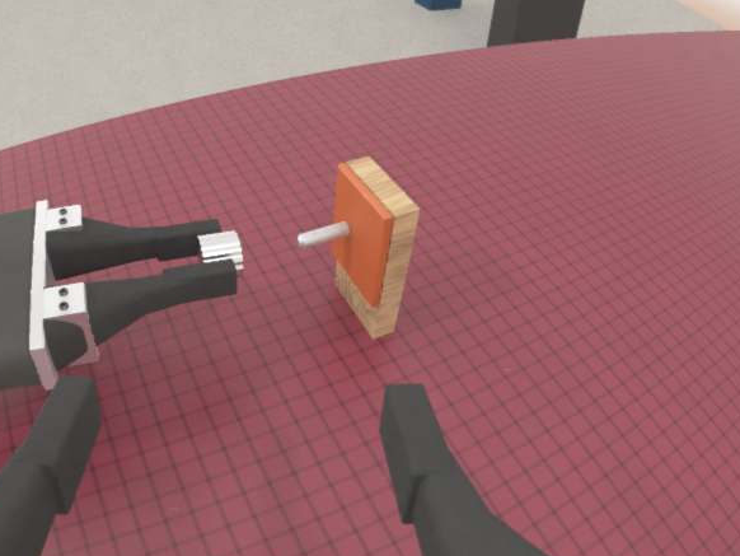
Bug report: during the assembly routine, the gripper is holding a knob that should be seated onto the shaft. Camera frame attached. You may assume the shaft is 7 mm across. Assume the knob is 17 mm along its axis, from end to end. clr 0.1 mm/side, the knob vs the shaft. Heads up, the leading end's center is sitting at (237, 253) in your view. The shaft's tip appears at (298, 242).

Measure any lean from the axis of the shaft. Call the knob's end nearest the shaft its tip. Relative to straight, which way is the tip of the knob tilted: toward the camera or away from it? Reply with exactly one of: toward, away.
toward
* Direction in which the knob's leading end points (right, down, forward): [0.96, -0.16, 0.22]
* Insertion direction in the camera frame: [0.92, -0.29, 0.26]
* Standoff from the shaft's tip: 29 mm
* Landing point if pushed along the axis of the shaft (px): (297, 236)
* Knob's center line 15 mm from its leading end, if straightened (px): (206, 263)
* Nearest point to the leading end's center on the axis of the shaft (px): (239, 260)
